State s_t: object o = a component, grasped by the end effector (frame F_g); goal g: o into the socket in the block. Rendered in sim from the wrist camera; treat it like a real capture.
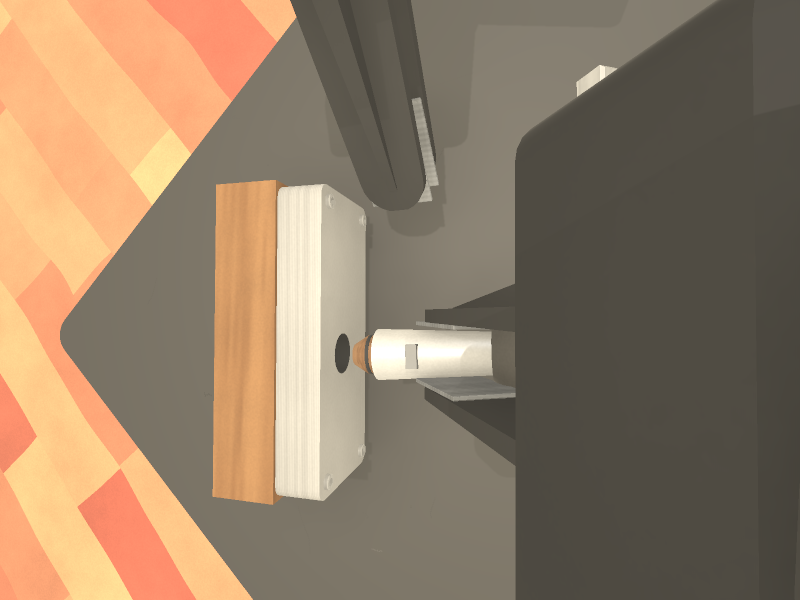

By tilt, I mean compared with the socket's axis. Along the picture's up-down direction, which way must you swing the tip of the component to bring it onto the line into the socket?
Upward

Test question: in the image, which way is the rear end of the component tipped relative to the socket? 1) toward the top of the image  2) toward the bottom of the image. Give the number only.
1

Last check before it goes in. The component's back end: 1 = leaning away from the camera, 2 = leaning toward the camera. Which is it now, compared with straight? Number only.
2

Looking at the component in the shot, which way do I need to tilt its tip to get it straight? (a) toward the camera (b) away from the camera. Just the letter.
a
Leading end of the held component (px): (356, 354)
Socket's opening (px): (342, 353)
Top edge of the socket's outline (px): (343, 333)
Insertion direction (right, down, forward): [-0.97, 0.00, 0.25]
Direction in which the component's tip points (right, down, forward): [-0.96, 0.04, 0.28]
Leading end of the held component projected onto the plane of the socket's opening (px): (340, 353)
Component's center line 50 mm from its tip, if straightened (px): (499, 359)
